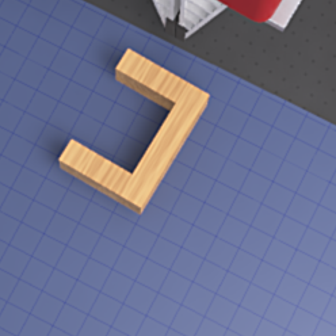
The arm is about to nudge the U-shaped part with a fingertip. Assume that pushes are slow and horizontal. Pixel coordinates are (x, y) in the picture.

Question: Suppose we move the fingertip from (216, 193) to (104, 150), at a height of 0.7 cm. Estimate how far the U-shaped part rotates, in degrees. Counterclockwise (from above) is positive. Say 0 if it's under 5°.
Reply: -41
